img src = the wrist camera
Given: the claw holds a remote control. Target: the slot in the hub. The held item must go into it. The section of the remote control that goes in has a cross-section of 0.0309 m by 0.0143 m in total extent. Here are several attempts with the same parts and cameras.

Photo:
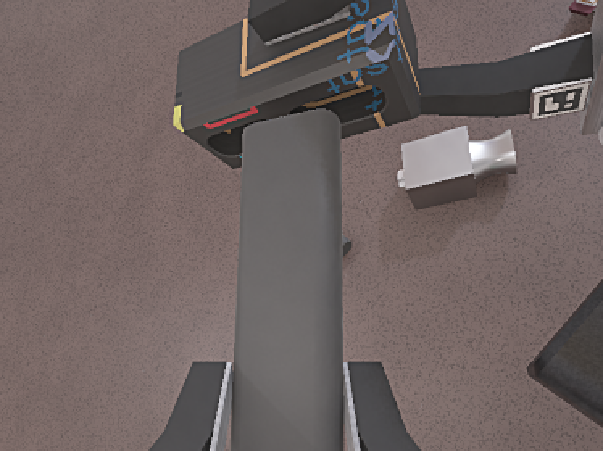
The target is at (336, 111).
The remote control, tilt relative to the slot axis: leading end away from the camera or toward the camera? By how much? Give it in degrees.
0 degrees
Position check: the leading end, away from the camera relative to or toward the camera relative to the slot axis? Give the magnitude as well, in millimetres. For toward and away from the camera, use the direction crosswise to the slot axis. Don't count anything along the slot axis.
4 mm toward
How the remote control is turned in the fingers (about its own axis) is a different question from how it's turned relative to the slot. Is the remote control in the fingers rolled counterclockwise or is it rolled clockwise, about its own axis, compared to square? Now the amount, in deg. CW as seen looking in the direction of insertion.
21 degrees counterclockwise
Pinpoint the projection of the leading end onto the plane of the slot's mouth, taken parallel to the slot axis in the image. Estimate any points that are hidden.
(291, 104)
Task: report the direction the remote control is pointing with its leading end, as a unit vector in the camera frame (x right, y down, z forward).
[0.01, -0.98, 0.19]

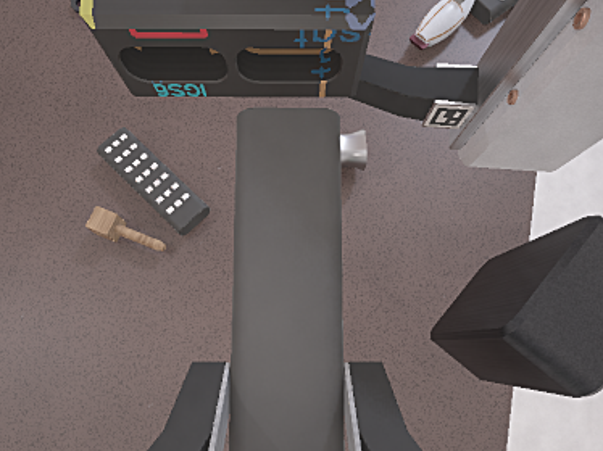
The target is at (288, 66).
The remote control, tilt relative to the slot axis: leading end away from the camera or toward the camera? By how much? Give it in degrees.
0 degrees
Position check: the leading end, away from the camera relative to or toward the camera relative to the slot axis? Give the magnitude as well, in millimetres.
0 mm
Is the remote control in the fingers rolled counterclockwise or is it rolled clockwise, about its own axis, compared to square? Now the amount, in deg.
0 degrees
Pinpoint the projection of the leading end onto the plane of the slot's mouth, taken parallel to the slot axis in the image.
(288, 66)
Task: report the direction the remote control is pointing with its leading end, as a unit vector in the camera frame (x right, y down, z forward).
[0.00, -0.99, 0.13]

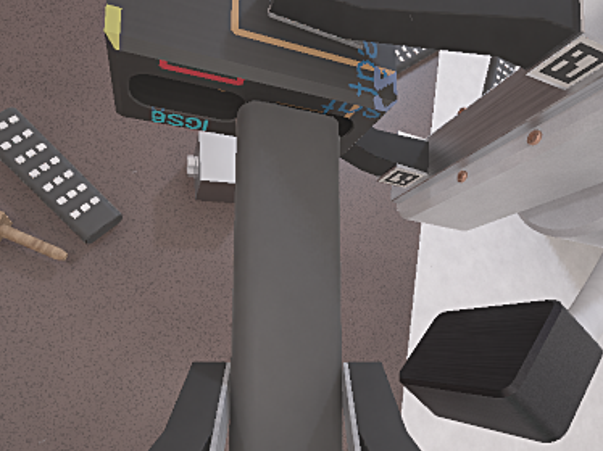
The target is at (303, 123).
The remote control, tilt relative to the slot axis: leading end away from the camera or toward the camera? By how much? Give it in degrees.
0 degrees
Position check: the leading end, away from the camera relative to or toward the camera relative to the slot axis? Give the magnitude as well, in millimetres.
5 mm toward
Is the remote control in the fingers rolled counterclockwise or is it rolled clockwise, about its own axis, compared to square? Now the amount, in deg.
20 degrees clockwise
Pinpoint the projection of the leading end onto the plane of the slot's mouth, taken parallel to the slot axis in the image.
(288, 114)
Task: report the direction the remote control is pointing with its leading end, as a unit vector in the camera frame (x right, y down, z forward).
[0.00, -0.99, 0.13]
